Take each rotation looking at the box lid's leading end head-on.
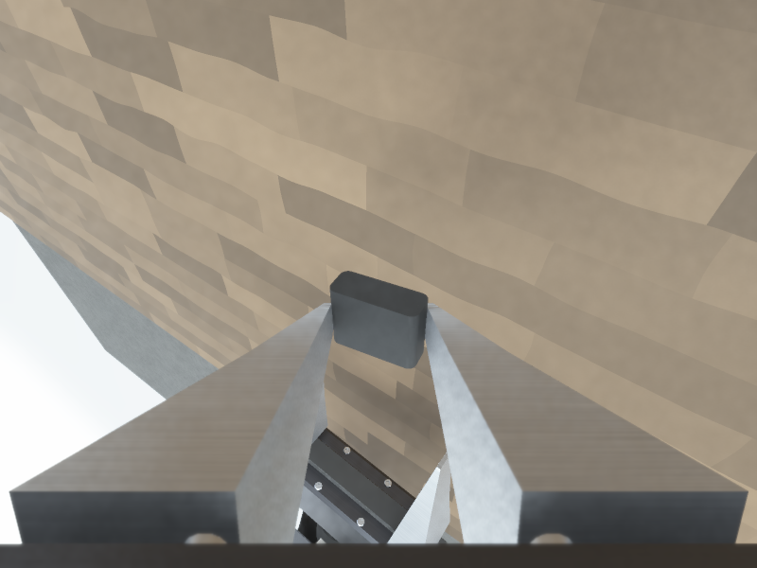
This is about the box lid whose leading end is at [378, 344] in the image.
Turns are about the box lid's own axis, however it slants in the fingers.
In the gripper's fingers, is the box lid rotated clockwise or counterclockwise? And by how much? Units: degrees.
26° counterclockwise
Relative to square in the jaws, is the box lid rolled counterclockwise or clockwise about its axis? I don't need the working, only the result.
counterclockwise
